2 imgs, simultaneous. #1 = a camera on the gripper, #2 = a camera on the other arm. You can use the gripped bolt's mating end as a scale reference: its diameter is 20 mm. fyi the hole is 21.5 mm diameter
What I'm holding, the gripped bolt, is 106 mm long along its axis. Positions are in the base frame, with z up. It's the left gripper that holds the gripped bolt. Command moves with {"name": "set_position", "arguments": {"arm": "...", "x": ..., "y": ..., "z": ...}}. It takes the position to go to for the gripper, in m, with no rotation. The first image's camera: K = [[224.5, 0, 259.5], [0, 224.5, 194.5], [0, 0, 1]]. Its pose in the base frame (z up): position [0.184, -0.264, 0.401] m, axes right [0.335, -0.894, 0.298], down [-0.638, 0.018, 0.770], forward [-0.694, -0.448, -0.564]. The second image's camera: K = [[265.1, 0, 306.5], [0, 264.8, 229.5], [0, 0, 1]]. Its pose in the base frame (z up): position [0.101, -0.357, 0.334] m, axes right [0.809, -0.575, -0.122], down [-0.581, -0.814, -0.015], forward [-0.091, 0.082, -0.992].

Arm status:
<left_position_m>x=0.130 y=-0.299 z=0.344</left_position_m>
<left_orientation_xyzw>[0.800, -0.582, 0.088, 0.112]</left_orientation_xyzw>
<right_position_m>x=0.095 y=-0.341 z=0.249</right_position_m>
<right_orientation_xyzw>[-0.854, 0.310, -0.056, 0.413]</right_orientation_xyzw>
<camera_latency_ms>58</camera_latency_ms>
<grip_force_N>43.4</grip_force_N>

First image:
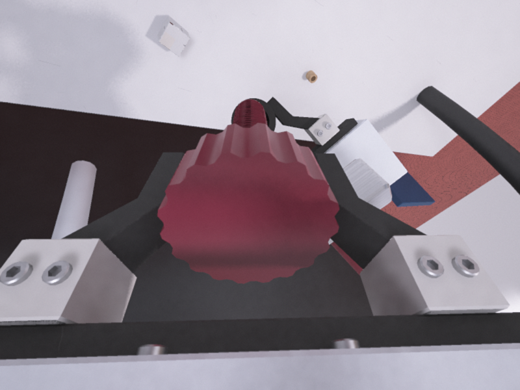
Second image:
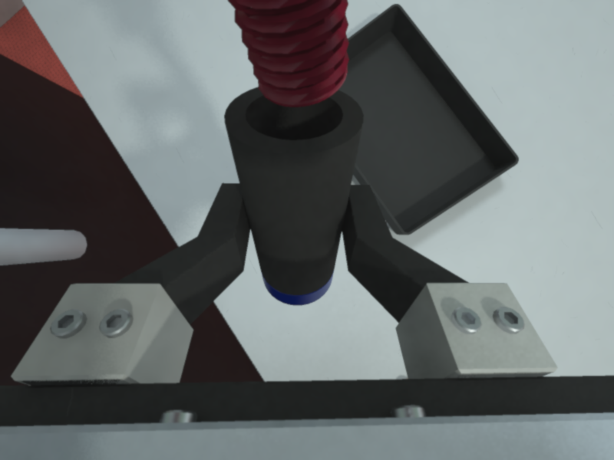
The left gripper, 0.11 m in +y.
{"name": "set_position", "arguments": {"arm": "left", "x": 0.130, "y": -0.189, "z": 0.344}}
